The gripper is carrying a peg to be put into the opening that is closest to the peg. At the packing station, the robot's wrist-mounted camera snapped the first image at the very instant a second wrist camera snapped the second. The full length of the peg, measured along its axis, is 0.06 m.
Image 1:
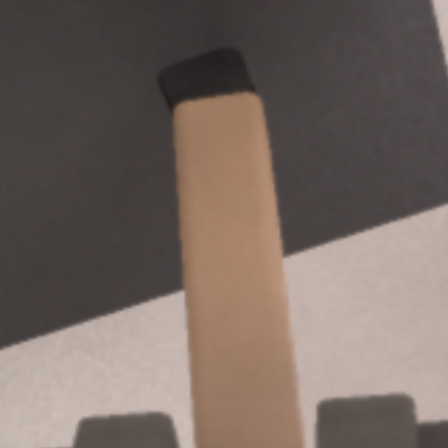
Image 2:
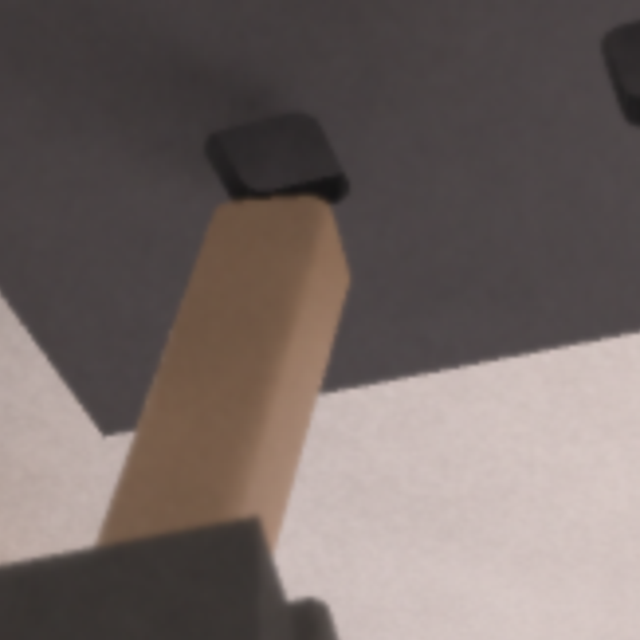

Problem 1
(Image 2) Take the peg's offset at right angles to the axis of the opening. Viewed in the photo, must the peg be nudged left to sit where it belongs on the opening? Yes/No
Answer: Yes
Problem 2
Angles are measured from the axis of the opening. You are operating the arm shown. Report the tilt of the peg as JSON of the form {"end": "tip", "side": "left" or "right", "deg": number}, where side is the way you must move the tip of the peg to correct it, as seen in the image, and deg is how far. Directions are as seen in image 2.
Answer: {"end": "tip", "side": "left", "deg": 6}
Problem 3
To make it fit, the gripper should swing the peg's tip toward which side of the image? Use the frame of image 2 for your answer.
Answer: Left
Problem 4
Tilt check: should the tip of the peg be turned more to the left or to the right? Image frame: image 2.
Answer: left
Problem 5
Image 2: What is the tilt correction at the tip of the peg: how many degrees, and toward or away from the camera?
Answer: 3° toward the camera
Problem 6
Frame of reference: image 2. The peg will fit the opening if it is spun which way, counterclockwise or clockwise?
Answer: counterclockwise
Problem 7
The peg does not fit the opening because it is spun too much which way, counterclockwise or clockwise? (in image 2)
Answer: clockwise
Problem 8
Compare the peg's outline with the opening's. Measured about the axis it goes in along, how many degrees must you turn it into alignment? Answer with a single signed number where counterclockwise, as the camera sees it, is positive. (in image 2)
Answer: +8 degrees
